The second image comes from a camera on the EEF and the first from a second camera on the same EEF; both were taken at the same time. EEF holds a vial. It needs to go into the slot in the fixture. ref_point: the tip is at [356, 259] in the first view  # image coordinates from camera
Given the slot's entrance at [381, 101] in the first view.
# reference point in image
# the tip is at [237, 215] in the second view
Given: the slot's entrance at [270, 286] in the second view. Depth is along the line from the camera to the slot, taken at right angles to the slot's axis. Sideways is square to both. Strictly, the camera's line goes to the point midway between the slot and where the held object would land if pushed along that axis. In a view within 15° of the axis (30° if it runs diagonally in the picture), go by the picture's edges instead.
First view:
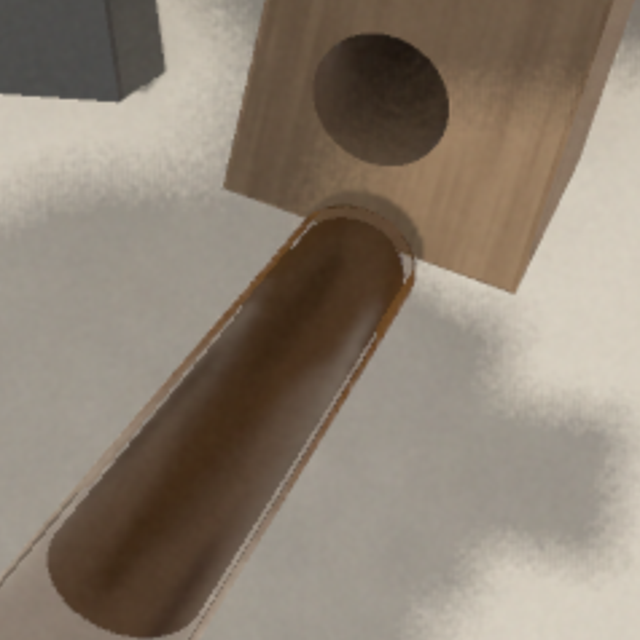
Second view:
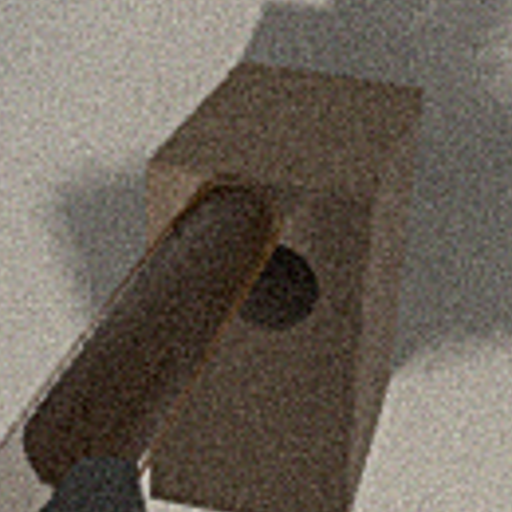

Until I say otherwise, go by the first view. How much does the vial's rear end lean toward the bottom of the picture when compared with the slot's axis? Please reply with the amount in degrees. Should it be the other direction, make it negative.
1

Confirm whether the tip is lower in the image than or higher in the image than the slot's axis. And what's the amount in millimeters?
12.4 mm lower

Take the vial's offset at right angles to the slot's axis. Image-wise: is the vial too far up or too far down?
Too far down
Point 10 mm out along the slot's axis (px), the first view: [348, 134]
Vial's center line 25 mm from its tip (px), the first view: [260, 391]
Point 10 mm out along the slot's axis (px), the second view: [249, 326]
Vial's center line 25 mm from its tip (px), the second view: [166, 318]
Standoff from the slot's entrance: 6.9 mm
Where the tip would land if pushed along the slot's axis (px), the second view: [253, 191]
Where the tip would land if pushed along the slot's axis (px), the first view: [377, 231]

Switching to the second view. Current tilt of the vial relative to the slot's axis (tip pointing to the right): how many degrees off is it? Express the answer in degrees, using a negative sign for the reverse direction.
1

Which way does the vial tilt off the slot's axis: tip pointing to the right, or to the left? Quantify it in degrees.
1 degree right
